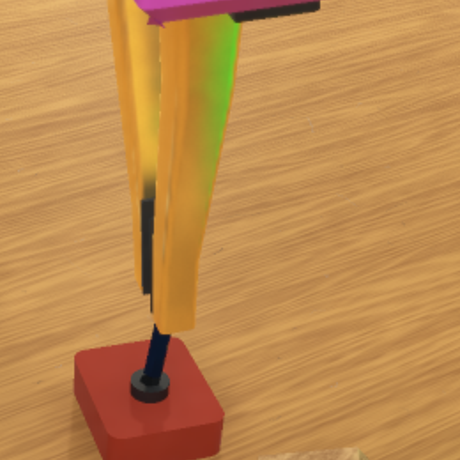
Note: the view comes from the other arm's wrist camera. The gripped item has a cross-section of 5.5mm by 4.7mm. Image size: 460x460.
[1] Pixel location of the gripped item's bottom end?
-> (152, 374)

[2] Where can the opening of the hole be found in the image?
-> (150, 379)

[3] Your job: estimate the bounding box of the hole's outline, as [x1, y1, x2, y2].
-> [140, 373, 160, 386]

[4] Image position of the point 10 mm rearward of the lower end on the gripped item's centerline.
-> (160, 341)

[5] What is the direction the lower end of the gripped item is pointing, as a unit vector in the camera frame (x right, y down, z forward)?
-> [-0.19, 0.88, 0.43]

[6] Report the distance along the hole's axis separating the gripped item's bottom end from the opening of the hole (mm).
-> 1.9

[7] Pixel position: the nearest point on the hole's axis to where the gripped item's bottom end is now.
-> (150, 374)

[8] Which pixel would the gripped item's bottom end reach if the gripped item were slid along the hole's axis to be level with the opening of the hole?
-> (152, 379)

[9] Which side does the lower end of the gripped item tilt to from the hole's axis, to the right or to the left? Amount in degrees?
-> 8° left

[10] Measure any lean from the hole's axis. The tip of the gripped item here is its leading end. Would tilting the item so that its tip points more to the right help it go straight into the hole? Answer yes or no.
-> yes

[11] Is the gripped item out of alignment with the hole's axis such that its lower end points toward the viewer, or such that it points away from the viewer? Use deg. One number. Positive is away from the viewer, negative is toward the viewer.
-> -11

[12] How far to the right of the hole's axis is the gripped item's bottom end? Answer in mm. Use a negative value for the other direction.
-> 0.5

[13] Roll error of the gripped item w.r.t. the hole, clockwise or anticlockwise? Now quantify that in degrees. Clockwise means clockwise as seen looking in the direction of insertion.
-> Hard to tell from this view: probably between 22° clockwise and 11° anticlockwise. A closer look or another angle would help.
